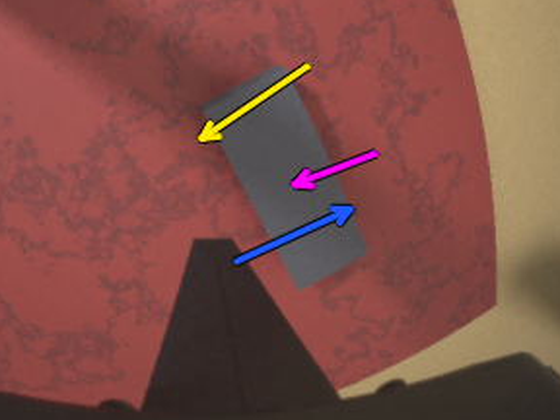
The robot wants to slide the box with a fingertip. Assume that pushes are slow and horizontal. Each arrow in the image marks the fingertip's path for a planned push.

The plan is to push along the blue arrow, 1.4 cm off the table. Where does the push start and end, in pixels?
From (236, 261) to (350, 209)

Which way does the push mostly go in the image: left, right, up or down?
right

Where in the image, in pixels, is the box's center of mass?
(289, 182)

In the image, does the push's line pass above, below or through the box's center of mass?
Below it

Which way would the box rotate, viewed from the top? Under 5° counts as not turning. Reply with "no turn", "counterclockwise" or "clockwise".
counterclockwise
